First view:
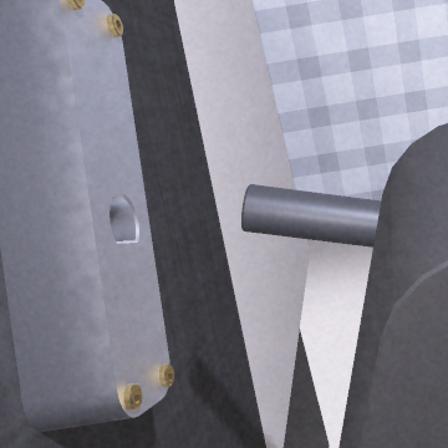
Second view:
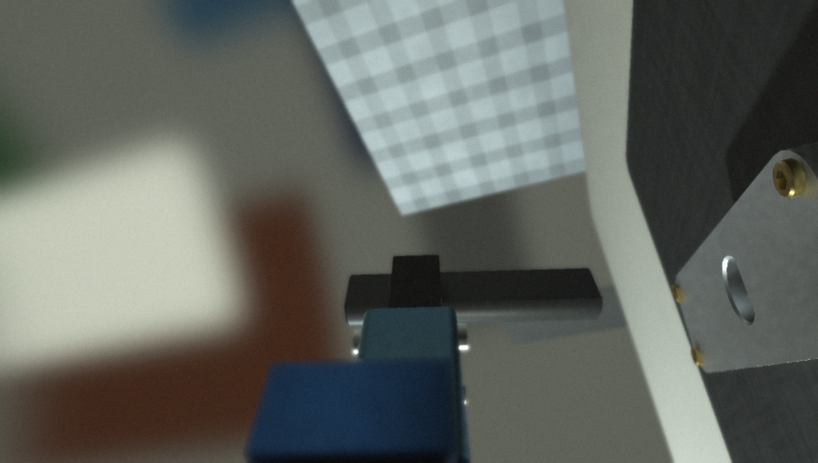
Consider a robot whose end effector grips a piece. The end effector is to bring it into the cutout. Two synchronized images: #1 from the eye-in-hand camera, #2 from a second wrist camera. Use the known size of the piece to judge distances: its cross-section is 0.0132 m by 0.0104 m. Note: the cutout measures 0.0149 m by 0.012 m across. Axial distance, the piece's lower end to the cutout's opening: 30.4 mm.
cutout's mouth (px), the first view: (125, 223)
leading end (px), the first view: (245, 208)
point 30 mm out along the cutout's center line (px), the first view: (238, 205)
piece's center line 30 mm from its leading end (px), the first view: (357, 222)
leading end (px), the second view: (594, 293)
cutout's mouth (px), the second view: (737, 290)
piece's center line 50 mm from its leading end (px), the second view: (391, 299)
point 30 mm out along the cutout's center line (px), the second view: (600, 313)
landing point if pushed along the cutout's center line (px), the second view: (731, 269)
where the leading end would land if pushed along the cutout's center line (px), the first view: (133, 226)

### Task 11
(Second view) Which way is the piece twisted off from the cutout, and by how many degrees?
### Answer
Counterclockwise, 34°

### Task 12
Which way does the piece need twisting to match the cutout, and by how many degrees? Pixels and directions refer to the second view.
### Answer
Clockwise, 34°

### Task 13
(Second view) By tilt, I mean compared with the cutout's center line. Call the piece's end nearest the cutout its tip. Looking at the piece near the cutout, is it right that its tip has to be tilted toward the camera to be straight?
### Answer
Yes

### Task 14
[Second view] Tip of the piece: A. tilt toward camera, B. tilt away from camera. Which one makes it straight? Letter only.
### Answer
A

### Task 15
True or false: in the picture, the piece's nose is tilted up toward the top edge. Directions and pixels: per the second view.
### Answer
False

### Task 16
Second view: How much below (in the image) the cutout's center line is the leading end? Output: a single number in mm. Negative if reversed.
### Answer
-4.9

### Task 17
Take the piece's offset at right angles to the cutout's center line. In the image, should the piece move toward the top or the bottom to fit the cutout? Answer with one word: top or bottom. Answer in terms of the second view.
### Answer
bottom

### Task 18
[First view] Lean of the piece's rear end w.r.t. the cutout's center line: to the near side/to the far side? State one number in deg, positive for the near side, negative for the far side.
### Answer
-5

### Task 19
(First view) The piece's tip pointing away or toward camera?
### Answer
toward
